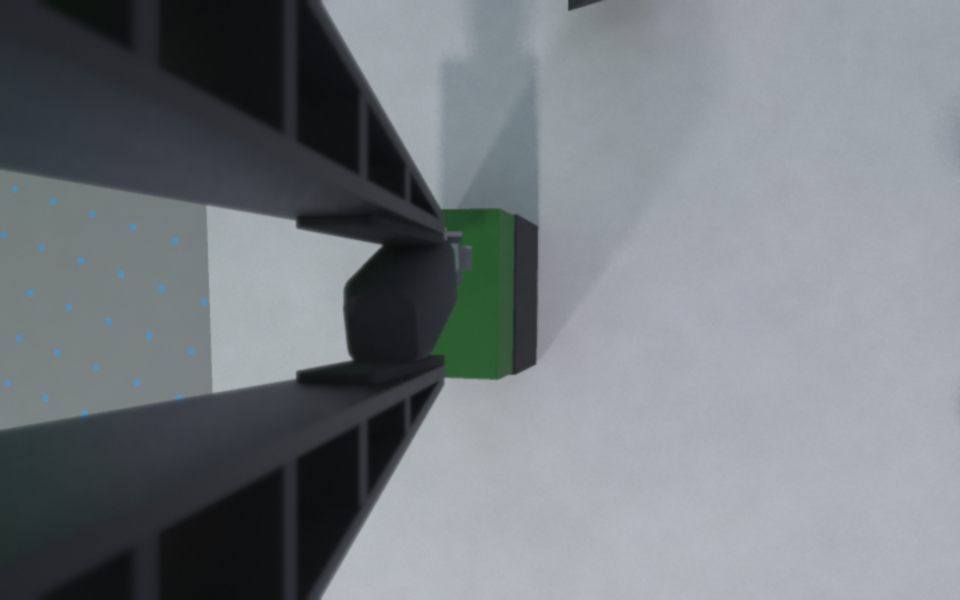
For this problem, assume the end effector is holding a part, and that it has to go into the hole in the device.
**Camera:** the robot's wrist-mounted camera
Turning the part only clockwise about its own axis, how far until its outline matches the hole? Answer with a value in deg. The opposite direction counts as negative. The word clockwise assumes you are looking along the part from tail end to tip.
0.7
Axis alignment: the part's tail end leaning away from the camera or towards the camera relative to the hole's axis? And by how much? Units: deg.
9.6° towards
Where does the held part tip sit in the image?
(432, 255)
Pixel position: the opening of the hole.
(446, 258)
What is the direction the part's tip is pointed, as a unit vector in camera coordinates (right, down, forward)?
[0.13, -0.30, 0.95]
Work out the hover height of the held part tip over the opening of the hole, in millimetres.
10.8
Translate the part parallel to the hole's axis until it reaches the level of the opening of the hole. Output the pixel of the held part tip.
(446, 258)
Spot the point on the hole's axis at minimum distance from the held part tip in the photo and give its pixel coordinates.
(433, 255)
